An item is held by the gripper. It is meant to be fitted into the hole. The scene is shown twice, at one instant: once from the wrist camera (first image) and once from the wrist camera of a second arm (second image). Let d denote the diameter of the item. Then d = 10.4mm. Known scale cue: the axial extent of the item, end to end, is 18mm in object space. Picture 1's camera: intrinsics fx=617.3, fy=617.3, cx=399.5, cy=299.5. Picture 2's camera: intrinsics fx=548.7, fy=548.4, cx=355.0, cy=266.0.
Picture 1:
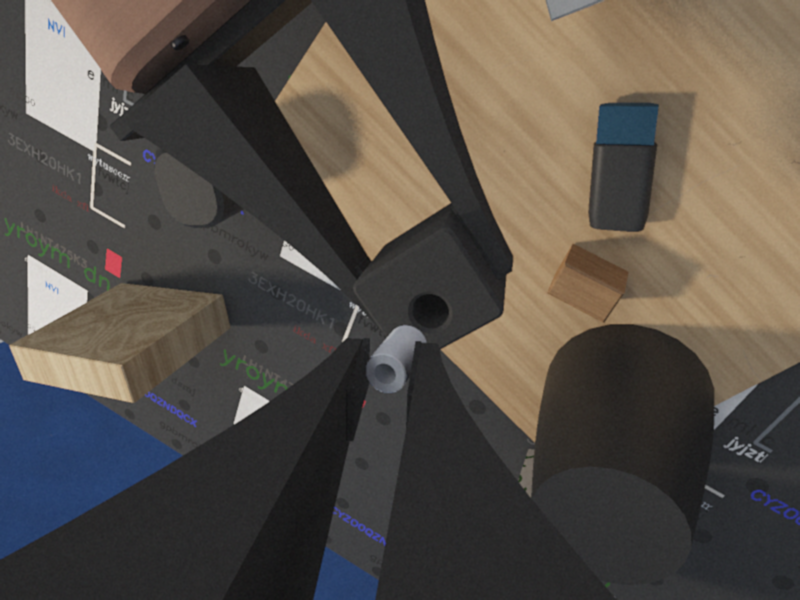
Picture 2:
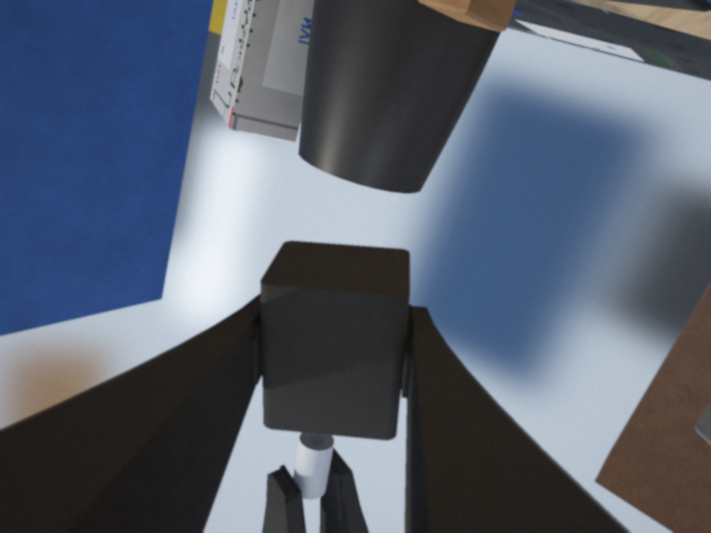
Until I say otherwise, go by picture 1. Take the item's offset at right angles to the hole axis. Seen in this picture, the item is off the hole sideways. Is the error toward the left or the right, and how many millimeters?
Toward the left, 2.4 mm
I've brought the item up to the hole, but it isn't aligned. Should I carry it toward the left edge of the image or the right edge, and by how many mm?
The right edge, 2.4 mm
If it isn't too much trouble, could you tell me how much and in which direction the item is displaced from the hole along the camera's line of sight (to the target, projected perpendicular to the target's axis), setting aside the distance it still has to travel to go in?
3.4 mm away from the camera
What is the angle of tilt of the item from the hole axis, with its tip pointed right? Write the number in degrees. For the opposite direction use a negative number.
7
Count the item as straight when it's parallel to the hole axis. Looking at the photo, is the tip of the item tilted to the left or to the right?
To the right.
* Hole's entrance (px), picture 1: (430, 312)
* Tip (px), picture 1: (407, 344)
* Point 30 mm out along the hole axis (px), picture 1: (412, 358)
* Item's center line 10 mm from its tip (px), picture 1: (395, 360)
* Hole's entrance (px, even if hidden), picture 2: (332, 393)
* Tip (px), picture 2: (316, 439)
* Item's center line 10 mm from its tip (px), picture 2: (312, 467)
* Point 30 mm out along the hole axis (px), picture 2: (329, 475)
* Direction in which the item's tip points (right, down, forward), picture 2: [0.16, -0.94, -0.31]
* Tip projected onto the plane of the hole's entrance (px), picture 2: (318, 392)
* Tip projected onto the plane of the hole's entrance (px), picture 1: (418, 319)
